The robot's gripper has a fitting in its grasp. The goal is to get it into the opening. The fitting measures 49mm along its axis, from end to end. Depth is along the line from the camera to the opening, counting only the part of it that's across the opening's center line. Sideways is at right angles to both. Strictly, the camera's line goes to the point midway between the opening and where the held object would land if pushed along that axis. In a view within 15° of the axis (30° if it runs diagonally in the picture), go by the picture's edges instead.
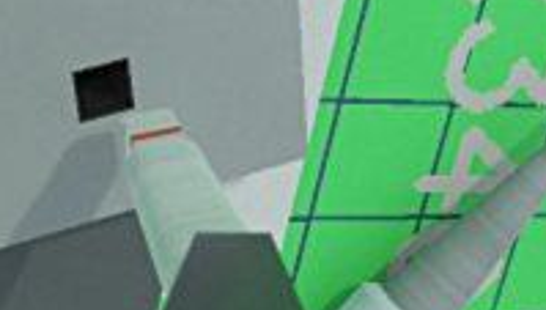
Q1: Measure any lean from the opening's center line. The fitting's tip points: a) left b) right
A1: b
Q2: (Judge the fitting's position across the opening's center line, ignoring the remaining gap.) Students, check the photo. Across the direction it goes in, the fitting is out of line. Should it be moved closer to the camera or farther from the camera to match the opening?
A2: Closer
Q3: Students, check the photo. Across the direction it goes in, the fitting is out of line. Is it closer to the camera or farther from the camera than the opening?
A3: Farther
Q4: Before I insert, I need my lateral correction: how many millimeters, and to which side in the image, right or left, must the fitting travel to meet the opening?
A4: 1.0 mm, left
